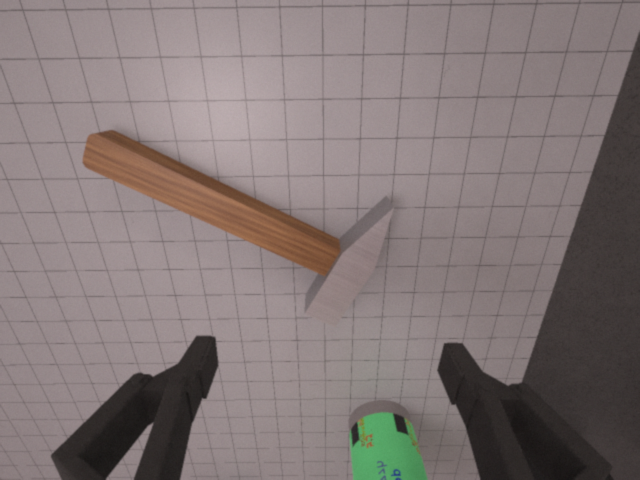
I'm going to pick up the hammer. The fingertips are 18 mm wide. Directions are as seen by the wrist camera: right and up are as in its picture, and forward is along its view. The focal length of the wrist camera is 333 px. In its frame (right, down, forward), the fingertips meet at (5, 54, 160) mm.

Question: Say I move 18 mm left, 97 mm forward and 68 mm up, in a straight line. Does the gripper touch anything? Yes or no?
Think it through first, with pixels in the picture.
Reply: Path of the gripper's tip: (329, 353) to (302, 222)
Height above the table: 127 mm to 10 mm
After 102 mm, a finger hits the hammer at (380, 227).
Answer: Yes
